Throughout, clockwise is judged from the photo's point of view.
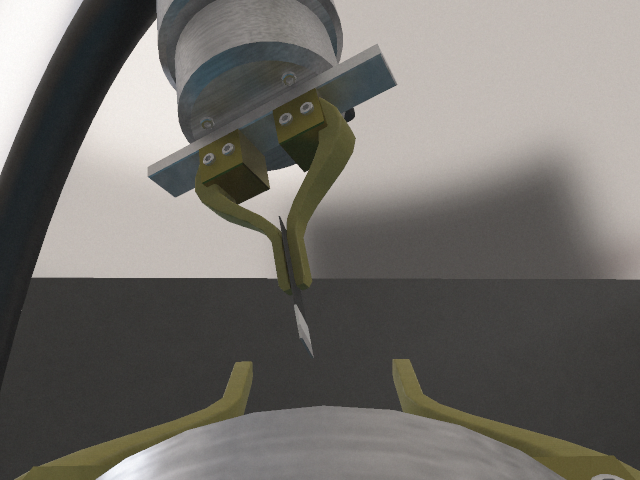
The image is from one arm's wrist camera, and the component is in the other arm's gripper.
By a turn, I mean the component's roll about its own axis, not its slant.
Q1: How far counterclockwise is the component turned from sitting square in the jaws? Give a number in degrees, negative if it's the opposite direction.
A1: -16
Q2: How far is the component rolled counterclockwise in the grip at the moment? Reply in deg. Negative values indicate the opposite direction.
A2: -16
